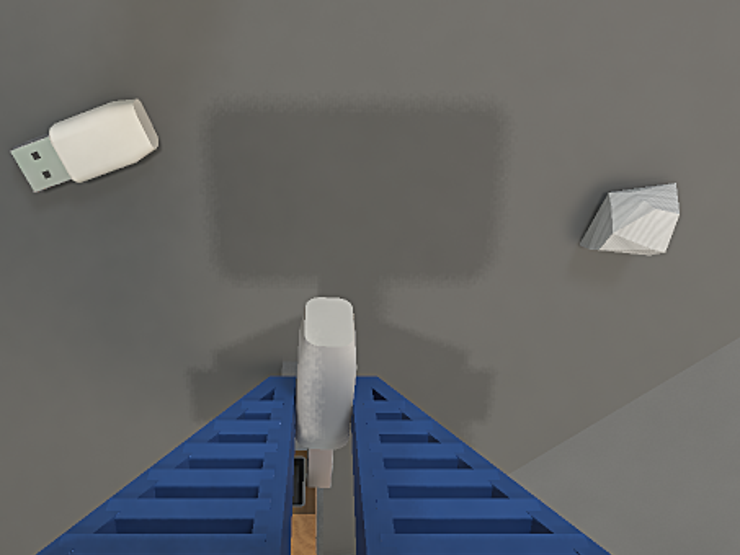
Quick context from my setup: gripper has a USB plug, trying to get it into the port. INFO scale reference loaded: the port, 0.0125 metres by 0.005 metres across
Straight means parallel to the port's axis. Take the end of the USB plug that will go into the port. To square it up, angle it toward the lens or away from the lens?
Toward the lens
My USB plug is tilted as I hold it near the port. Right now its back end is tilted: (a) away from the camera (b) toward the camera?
b
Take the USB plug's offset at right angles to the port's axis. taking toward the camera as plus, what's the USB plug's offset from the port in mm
-3.5 mm
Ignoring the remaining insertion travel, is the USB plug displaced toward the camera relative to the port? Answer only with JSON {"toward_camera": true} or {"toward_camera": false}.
{"toward_camera": false}
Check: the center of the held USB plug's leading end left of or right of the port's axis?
Right
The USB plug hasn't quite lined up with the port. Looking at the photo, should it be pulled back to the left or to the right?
It should be pulled back to the left.
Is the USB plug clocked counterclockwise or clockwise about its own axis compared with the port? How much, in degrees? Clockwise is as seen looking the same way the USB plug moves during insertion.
0°
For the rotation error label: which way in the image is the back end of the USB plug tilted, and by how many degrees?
Right, 3°
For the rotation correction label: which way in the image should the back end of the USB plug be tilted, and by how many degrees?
Left, 3°
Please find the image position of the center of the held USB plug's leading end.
[318, 462]
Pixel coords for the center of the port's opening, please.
[289, 480]
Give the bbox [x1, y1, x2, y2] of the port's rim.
[274, 458, 304, 505]
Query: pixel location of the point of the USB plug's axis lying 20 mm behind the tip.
[324, 387]
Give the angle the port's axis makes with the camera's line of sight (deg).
47°
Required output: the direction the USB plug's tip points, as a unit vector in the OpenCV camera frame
[-0.05, 0.77, 0.63]
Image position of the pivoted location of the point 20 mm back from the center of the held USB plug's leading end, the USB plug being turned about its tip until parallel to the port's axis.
[318, 376]
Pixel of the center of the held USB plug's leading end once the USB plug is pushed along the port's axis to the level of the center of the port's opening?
[318, 467]
